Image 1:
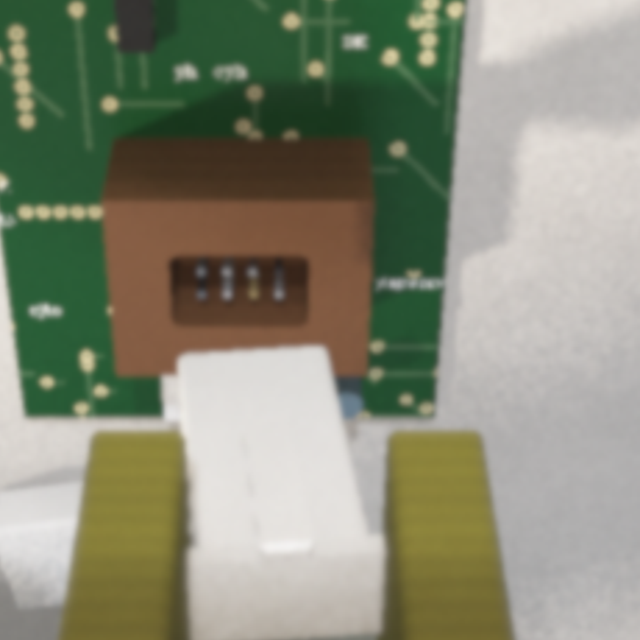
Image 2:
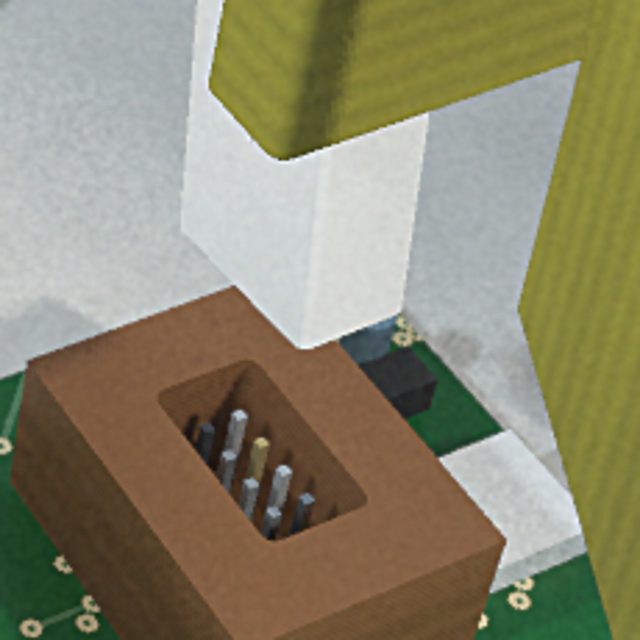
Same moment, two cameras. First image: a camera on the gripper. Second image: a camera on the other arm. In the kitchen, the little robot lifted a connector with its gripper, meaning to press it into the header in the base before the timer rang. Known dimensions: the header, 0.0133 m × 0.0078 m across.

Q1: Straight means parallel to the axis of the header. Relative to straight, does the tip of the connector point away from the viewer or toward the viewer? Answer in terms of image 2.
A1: toward
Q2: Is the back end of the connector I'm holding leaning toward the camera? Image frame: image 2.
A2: No.
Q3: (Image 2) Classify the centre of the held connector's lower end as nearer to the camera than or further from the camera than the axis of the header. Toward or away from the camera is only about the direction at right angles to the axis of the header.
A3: Further
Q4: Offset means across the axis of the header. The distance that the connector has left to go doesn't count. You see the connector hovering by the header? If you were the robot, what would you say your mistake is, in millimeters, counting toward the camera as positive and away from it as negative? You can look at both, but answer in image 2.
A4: -1.3 mm
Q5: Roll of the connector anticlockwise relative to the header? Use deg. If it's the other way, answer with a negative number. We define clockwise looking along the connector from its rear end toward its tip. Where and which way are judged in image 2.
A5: 0
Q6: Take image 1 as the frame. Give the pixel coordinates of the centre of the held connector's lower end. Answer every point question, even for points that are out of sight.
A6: x=253, y=384
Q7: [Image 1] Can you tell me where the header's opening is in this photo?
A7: x=239, y=291
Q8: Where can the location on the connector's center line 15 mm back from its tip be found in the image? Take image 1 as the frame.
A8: x=269, y=489
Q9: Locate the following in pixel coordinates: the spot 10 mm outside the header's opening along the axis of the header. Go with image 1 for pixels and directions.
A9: x=237, y=351
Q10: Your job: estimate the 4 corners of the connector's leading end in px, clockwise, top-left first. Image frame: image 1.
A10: x=177, y=352, x=326, y=343, x=325, y=414, x=181, y=423
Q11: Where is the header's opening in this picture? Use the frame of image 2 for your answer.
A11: x=260, y=447
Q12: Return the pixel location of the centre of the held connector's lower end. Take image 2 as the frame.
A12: x=288, y=269
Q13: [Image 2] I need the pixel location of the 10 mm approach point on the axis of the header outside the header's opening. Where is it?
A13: x=285, y=340
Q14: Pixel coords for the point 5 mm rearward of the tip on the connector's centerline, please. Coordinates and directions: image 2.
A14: x=295, y=206
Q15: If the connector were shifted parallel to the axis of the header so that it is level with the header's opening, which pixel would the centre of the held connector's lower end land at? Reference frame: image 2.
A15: x=251, y=428
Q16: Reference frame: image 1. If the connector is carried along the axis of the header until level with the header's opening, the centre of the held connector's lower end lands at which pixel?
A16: x=255, y=295
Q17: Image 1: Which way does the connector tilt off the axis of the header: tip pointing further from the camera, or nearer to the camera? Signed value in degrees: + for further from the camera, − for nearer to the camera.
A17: 1
